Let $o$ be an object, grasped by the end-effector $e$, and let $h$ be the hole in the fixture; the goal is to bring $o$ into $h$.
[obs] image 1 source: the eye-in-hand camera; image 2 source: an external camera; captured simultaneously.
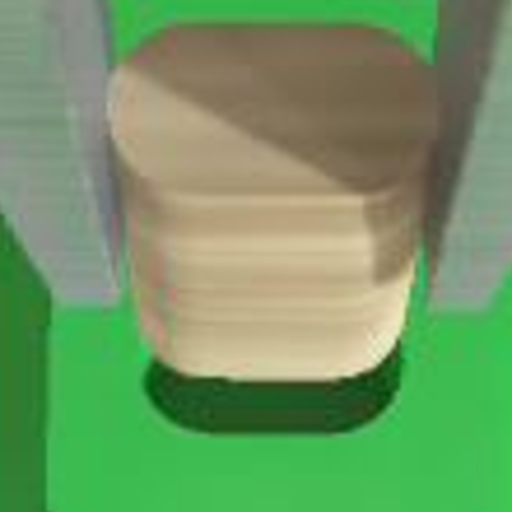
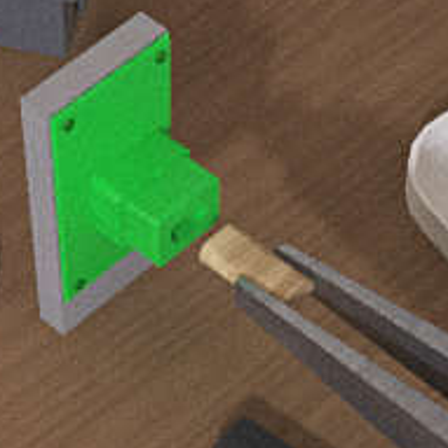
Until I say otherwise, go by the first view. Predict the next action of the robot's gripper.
It's lined up and straight, so slide it straight in.
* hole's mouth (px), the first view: x=270, y=360
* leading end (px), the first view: x=270, y=306
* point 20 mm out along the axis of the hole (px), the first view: x=271, y=268
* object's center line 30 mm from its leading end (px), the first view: x=273, y=136
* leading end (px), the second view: x=216, y=242
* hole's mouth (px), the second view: x=189, y=223
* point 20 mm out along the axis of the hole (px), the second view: x=235, y=255
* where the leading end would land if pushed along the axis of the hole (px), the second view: x=189, y=223
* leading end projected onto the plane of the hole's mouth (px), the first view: x=269, y=359
